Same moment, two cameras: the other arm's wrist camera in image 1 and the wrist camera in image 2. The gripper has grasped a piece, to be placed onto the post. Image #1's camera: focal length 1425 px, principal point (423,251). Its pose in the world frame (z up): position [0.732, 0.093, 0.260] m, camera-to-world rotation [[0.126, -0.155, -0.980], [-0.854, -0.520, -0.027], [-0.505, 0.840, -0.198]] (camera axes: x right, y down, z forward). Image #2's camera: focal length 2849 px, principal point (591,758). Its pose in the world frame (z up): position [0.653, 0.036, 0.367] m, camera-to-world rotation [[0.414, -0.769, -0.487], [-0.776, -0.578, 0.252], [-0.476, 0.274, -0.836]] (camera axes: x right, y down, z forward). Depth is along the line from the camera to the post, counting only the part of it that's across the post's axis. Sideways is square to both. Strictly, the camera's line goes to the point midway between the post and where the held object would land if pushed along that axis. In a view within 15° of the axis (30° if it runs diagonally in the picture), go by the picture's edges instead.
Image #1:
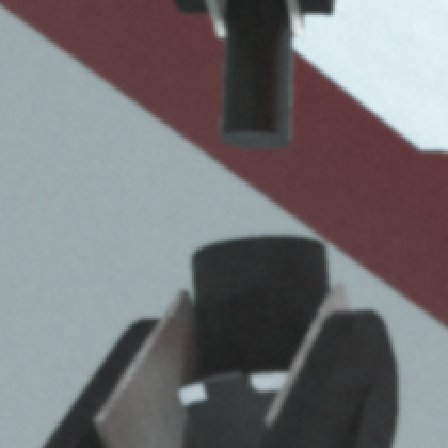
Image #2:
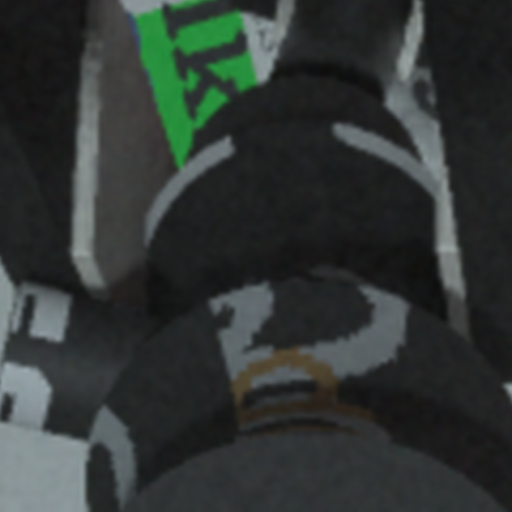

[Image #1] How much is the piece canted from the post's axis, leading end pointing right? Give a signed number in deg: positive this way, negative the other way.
-6
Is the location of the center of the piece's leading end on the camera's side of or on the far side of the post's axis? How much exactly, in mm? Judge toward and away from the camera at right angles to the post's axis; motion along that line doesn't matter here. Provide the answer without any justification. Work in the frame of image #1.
Far side, 1.5 mm
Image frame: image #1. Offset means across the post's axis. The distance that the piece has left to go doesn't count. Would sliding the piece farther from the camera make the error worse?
Yes
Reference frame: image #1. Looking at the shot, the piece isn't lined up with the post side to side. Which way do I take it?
Left
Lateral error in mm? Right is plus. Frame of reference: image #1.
0.7 mm
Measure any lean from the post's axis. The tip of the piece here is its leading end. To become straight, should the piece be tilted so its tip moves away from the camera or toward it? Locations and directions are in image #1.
It should be tilted so its tip moves toward the camera.
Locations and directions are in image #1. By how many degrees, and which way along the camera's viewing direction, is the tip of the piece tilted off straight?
3° away from the camera
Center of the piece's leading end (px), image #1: (258,249)
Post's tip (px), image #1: (255,140)
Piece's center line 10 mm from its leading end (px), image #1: (266,352)
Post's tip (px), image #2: (324,100)
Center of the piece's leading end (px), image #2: (304,194)
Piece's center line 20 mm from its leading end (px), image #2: (308,343)
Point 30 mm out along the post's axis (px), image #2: (254,311)
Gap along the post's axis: 10.4 mm
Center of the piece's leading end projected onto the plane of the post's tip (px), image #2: (326,128)
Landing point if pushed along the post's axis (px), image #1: (262,144)
